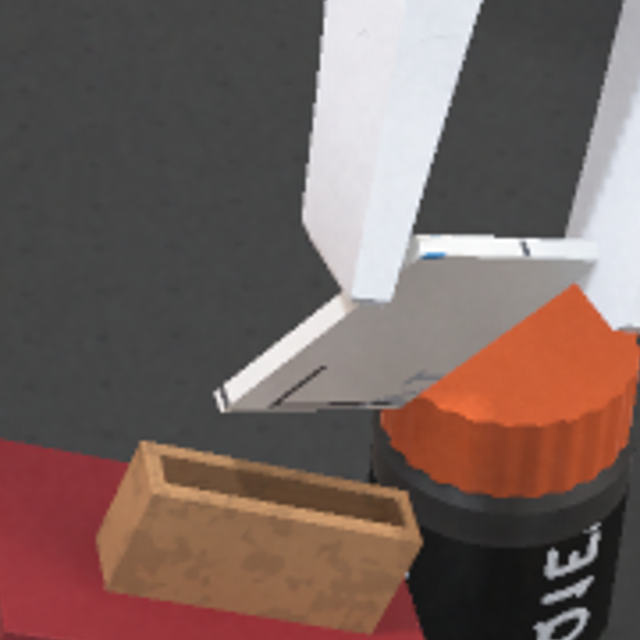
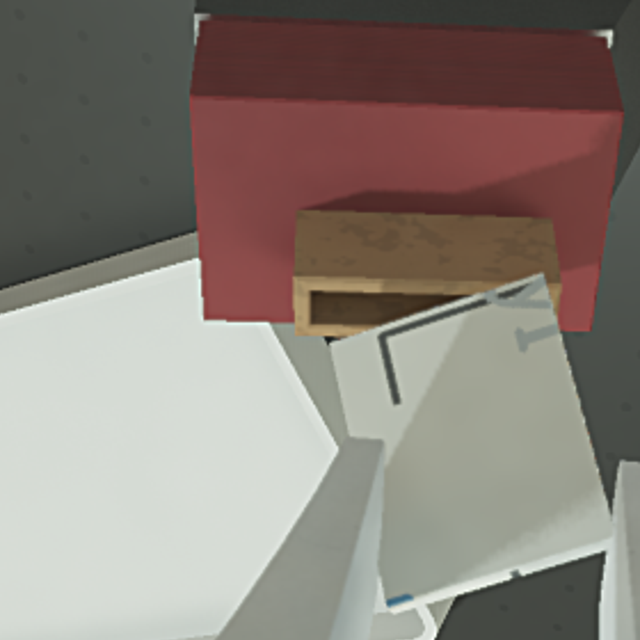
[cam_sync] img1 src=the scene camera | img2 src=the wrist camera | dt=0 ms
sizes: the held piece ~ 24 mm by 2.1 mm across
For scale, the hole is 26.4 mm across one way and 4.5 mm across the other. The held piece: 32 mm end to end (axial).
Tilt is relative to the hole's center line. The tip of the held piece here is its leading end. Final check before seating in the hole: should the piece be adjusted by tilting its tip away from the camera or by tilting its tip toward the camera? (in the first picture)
It should be adjusted by tilting its tip 13° toward the camera.
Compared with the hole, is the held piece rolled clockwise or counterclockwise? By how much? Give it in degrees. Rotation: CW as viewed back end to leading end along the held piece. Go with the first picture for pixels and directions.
Counterclockwise, 20 degrees
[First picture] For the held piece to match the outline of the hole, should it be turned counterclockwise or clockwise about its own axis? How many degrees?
Clockwise, 20 degrees
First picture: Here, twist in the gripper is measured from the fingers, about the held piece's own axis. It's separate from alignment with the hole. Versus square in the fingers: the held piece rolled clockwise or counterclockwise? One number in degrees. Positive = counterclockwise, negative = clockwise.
15
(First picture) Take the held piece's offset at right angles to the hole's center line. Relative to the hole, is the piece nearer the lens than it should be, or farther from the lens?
Farther
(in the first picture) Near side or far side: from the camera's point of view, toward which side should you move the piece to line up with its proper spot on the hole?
Near side
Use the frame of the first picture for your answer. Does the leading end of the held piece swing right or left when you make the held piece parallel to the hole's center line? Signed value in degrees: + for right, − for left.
19
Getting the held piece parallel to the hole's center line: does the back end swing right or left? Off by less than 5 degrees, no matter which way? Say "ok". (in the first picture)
Left
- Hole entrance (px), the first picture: [285, 489]
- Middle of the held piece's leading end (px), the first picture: [309, 401]
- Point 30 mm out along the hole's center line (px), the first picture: [406, 256]
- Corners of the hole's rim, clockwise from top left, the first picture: [160, 452], [397, 497], [406, 526], [167, 482]
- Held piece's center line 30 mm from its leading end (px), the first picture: [500, 257]
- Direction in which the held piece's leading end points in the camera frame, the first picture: [-0.60, 0.39, 0.70]
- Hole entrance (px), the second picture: [427, 312]
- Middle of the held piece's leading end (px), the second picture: [437, 312]
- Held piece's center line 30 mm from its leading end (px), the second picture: [498, 559]
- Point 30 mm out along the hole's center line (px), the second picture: [436, 487]
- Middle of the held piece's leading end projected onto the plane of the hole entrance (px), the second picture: [434, 272]
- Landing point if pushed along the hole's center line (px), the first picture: [280, 456]
